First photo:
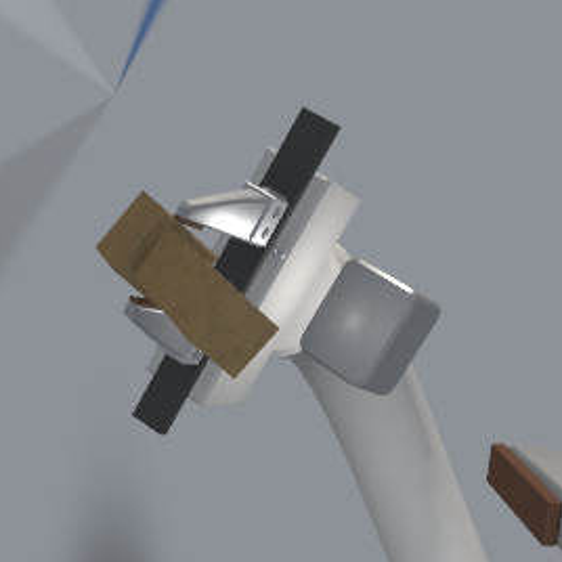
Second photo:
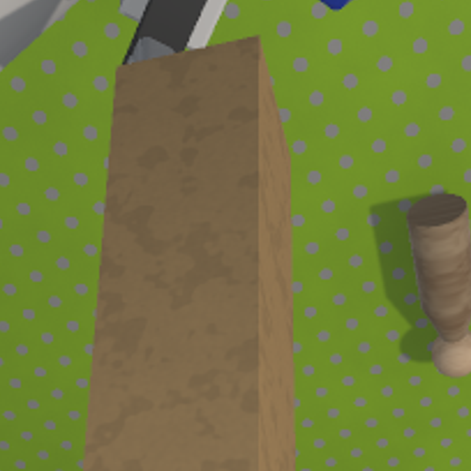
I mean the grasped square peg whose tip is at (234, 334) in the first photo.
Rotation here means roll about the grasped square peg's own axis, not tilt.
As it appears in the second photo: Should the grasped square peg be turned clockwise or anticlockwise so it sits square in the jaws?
clockwise
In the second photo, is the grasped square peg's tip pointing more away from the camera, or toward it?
away
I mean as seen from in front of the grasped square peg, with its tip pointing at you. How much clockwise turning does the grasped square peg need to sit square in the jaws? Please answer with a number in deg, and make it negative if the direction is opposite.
-13
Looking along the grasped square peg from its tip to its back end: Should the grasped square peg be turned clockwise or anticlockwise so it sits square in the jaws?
anticlockwise
